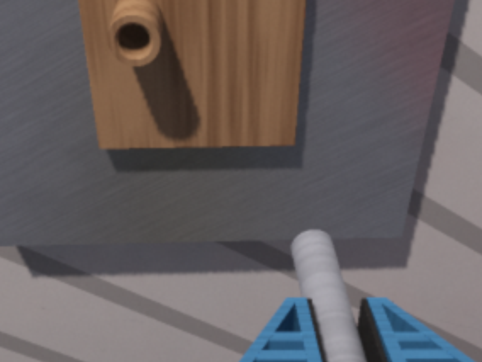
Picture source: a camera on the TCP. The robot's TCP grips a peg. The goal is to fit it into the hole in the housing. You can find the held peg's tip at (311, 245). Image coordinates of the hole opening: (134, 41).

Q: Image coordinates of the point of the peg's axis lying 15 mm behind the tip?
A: (325, 301)

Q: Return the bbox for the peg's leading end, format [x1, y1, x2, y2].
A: [291, 230, 332, 261]

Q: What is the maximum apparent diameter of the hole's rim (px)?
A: 33

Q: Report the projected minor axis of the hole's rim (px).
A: 30

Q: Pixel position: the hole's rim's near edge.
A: (132, 25)

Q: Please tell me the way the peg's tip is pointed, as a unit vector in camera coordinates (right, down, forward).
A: [-0.07, -0.67, 0.74]

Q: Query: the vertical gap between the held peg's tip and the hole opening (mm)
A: 89.0

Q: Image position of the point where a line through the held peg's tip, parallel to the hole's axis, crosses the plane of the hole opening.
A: (270, 57)

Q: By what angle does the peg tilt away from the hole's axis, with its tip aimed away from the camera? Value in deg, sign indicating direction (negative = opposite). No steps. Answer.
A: -2

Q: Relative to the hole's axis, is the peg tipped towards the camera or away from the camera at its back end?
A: Away

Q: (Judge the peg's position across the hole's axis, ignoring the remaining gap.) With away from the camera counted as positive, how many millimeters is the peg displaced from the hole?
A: 5.6 mm

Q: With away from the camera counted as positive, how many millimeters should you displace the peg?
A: -5.6 mm

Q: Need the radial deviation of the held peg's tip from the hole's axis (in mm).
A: 40.4
